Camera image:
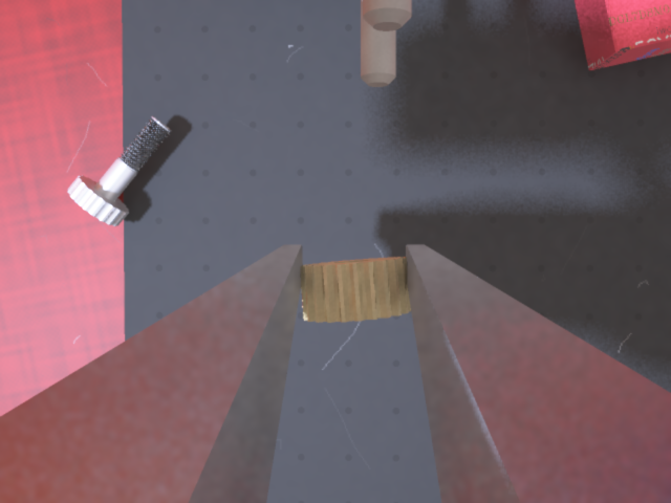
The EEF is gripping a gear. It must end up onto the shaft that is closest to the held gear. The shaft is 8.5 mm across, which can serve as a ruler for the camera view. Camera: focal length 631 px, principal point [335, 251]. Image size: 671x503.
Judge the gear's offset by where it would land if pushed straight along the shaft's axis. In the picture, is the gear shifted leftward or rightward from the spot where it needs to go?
It's shifted leftward.
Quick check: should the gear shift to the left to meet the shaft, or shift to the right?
It should shift to the right.
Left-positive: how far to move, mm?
-6.2 mm
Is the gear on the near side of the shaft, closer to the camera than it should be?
No
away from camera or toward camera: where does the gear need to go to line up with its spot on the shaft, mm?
toward camera, 3.9 mm
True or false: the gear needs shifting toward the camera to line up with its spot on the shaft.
True
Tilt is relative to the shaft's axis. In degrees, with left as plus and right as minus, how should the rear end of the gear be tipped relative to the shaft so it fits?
+5°
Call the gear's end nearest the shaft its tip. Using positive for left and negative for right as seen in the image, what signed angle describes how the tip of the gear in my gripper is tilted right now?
5°
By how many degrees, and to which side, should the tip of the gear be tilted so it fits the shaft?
5° to the right
